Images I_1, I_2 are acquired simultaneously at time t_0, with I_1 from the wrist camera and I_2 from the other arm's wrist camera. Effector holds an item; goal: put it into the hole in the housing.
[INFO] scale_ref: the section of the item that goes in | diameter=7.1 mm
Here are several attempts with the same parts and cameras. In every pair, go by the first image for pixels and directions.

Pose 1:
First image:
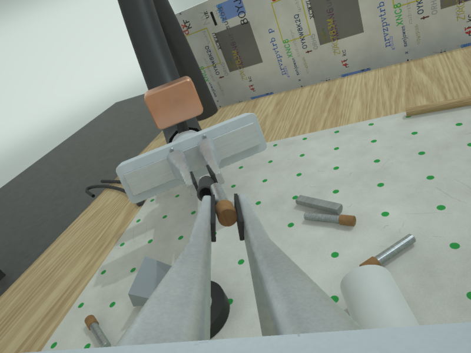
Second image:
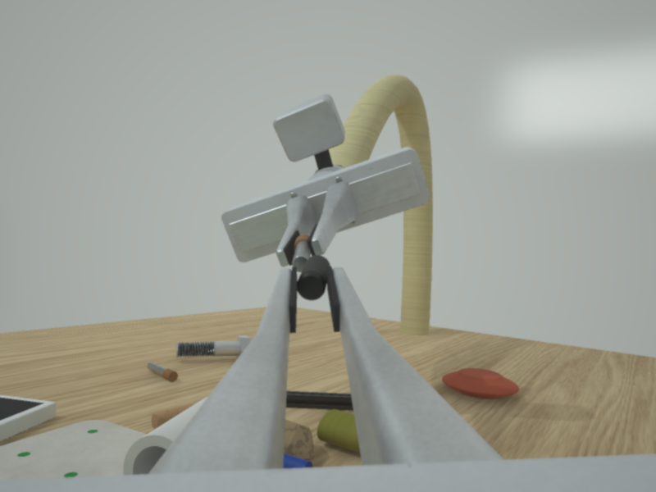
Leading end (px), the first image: (216, 188)
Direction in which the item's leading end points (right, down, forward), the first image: [-0.17, -0.25, 0.95]

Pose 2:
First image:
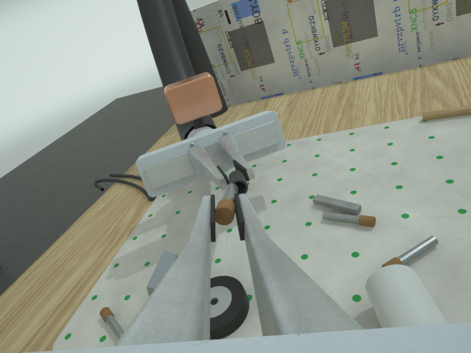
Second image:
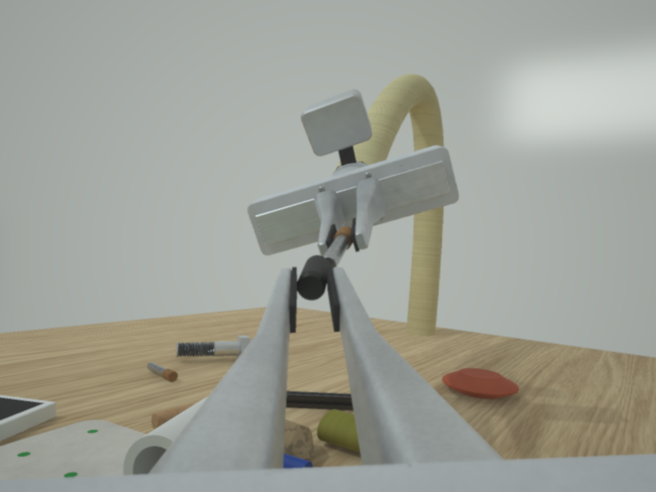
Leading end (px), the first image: (232, 189)
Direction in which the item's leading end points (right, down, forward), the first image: [0.07, -0.23, 0.97]
